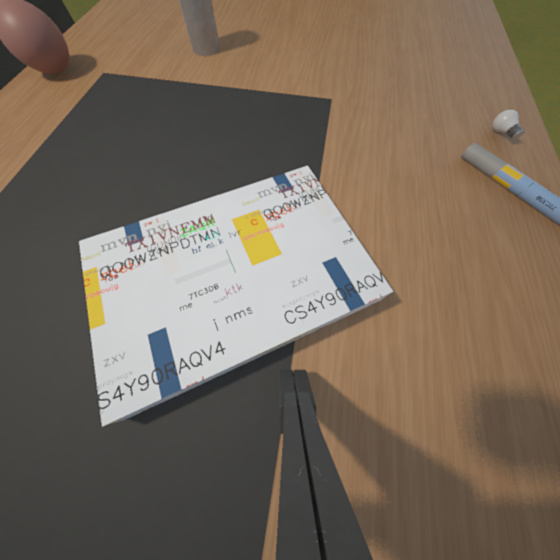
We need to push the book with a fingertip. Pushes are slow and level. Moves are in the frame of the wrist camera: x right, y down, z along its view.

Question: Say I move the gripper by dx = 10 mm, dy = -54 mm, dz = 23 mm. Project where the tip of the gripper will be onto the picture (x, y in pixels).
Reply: [303, 300]

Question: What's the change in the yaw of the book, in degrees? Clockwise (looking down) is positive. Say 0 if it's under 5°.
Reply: -16

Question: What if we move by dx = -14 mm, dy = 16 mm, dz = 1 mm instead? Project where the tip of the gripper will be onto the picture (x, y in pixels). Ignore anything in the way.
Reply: [273, 402]
